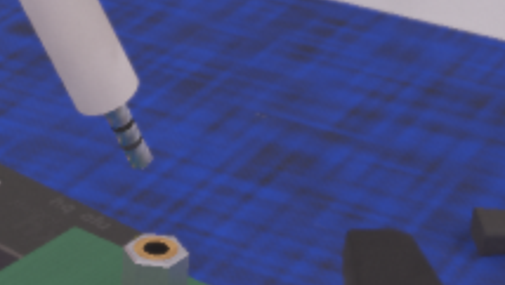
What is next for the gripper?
Tilt the held part's top 24° right and 9° away from the camera, pivoting on its bottom. Move the held part 2.6 mm right and 0.8 mm toward the camera. Then push it straight in.
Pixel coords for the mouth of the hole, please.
(156, 248)
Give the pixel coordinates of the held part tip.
(142, 163)
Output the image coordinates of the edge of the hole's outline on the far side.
(156, 241)
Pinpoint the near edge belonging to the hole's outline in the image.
(155, 255)
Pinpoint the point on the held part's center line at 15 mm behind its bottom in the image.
(104, 88)
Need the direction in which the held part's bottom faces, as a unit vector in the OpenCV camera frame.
[0.42, 0.73, 0.54]
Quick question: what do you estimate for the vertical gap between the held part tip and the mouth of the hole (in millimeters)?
14.5
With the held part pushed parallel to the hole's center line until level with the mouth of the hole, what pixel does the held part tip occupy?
(139, 244)
